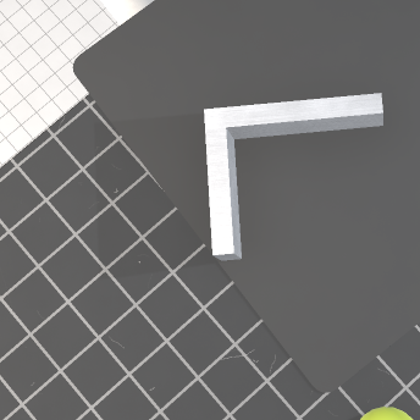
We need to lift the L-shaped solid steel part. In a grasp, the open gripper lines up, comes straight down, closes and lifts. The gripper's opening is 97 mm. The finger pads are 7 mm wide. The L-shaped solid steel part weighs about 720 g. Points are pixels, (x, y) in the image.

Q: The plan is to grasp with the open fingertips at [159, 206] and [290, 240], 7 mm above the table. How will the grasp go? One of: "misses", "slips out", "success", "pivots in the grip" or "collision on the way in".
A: pivots in the grip
